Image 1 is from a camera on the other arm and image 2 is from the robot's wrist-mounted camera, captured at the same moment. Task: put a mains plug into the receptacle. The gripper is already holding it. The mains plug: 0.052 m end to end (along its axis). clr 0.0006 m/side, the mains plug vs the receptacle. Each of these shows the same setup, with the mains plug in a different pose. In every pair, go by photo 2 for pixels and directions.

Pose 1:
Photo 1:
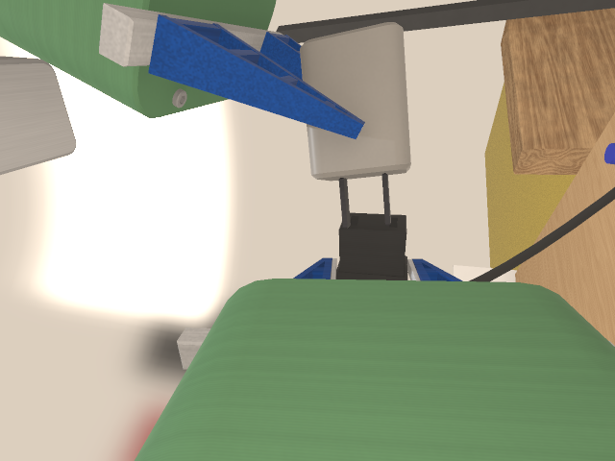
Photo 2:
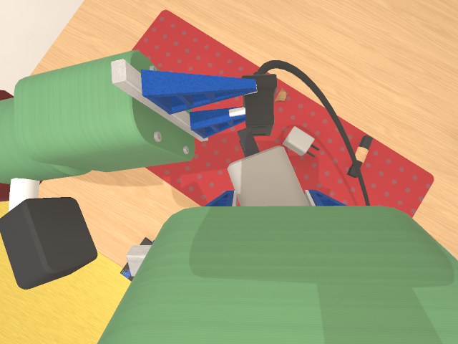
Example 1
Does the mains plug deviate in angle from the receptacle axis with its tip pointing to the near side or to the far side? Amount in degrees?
Far side, 7 degrees
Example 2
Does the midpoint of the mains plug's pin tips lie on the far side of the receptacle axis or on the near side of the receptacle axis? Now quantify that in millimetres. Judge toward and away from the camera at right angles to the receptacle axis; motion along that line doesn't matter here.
Near side, 1.4 mm
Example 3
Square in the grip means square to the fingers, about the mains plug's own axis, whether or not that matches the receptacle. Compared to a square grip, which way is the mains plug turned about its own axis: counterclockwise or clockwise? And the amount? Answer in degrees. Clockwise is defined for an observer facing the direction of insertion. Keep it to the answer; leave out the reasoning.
Counterclockwise, 1 degree
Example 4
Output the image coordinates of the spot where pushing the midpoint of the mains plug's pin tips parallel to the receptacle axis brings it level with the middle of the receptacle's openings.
(243, 130)

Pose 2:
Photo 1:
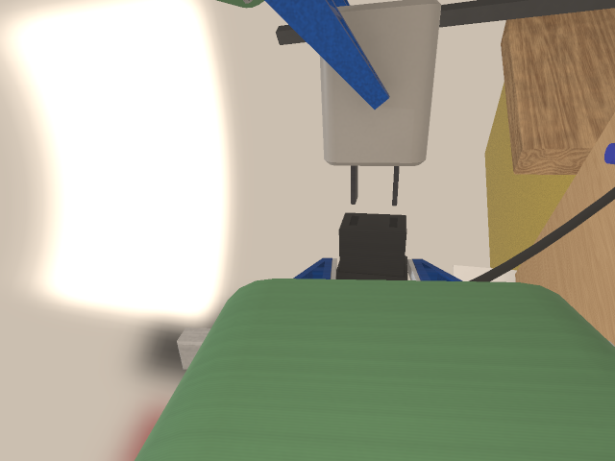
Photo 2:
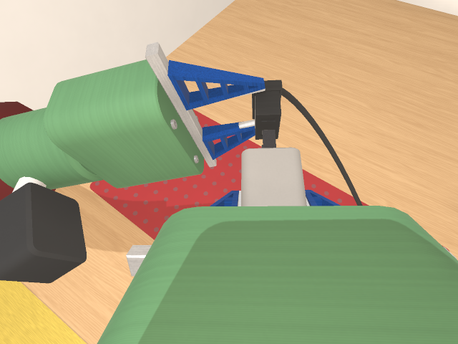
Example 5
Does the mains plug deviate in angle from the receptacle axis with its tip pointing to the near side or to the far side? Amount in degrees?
0 degrees
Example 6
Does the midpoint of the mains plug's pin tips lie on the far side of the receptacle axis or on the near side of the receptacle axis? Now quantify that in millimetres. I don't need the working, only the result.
0.0 mm
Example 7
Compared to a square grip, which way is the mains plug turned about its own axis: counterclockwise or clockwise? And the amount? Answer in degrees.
0 degrees
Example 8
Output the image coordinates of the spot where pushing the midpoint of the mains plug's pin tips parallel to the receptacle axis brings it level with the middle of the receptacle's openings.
(267, 127)

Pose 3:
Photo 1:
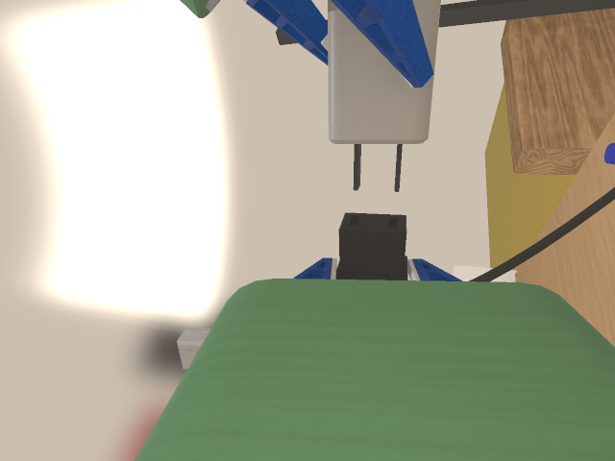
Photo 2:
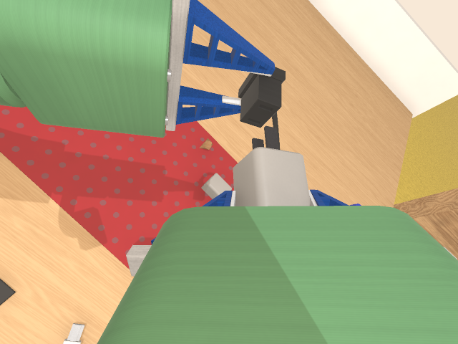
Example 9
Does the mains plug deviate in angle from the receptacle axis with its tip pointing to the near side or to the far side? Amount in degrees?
Near side, 4 degrees
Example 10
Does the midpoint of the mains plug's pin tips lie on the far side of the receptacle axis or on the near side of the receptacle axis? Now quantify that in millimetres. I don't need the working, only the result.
Far side, 1.8 mm
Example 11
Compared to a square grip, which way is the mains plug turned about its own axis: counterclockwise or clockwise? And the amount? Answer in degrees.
Clockwise, 28 degrees
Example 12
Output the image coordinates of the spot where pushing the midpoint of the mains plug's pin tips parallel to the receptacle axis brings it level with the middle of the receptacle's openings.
(264, 117)
